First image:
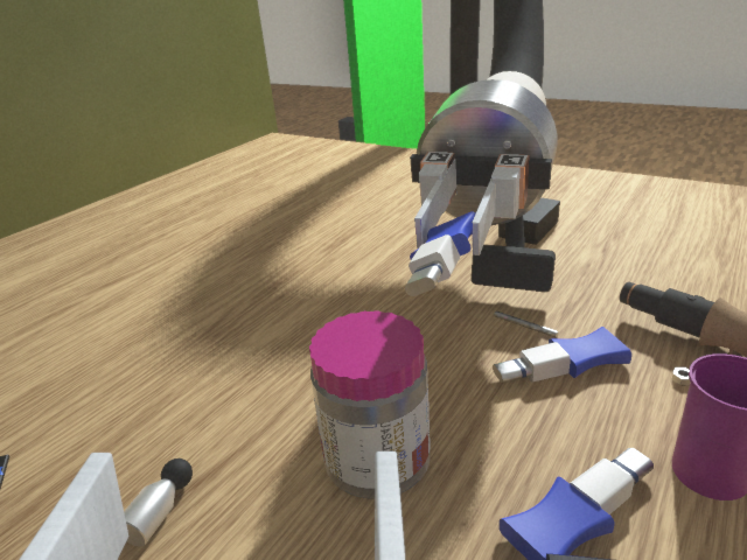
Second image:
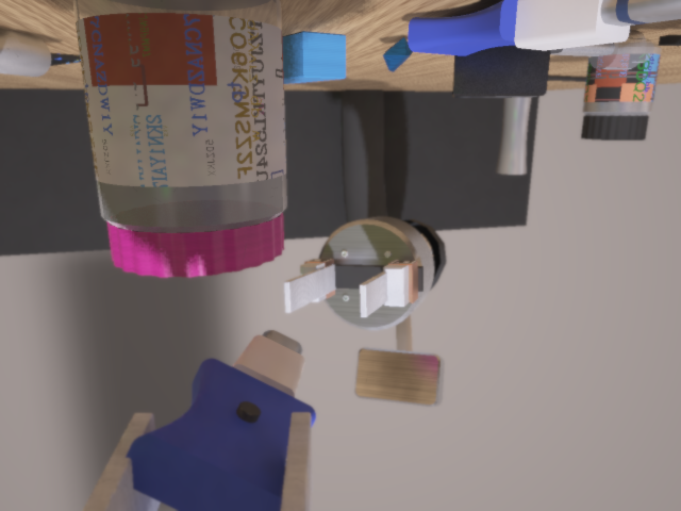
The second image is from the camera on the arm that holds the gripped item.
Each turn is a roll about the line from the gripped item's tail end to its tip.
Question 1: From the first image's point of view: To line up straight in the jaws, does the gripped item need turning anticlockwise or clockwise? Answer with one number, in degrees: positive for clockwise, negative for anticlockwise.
26
